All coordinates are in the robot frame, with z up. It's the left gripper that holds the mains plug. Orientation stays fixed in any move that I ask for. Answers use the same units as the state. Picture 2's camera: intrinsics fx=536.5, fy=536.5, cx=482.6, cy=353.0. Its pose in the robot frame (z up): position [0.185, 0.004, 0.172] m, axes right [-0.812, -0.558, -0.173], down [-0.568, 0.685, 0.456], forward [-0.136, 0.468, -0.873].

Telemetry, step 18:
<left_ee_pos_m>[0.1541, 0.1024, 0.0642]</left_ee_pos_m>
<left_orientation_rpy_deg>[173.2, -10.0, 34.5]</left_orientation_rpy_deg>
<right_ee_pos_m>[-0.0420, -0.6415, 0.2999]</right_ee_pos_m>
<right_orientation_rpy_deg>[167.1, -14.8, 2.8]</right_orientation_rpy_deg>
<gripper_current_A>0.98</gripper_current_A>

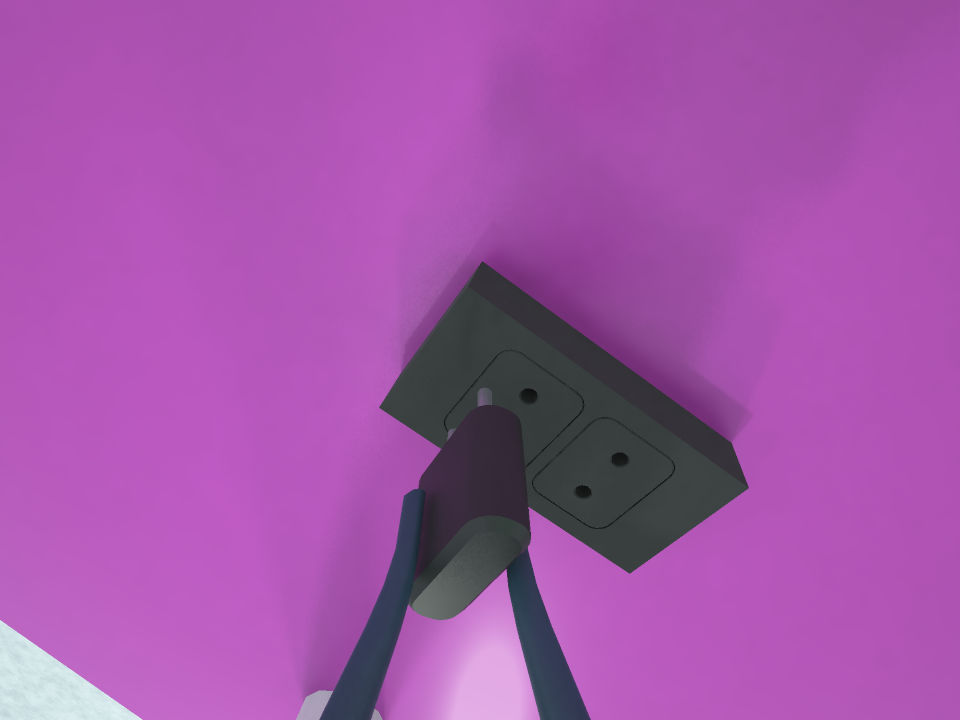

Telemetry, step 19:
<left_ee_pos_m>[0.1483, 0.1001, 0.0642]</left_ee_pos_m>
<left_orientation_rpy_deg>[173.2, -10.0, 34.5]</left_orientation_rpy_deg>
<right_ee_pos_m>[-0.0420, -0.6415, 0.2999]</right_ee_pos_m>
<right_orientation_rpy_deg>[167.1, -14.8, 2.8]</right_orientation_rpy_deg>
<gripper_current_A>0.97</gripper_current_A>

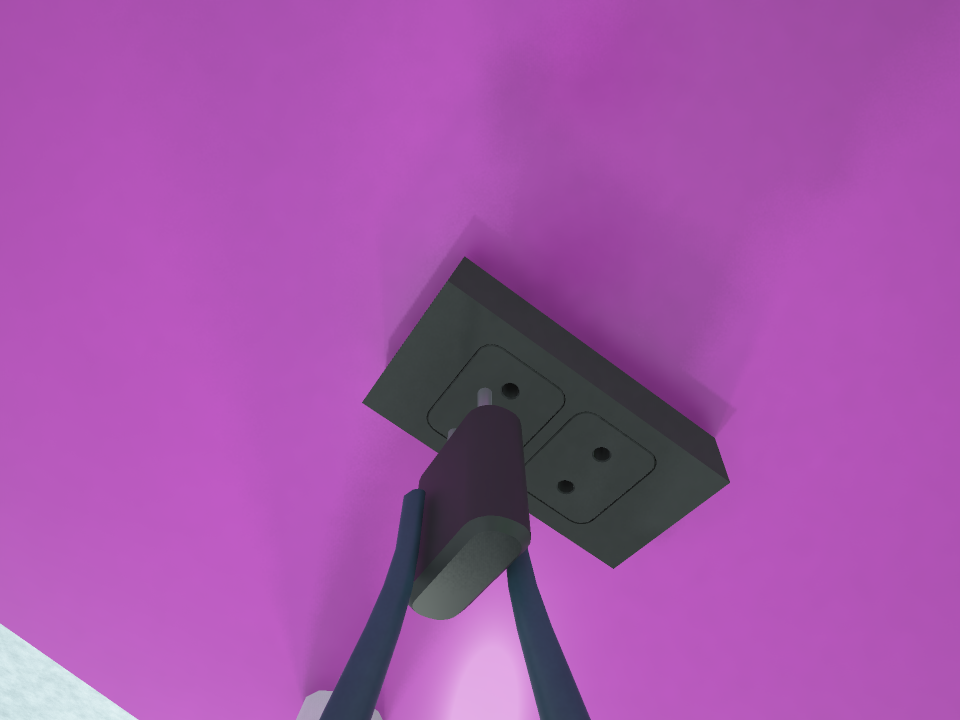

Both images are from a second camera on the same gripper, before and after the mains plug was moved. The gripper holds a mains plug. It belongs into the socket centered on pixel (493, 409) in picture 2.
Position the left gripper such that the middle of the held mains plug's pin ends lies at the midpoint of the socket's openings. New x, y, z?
[0.1408, 0.1001, 0.0548]
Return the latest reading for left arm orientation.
[173.2, -10.0, 34.5]
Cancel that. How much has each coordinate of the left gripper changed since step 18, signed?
[-0.0058, -0.0023, 0.0000]
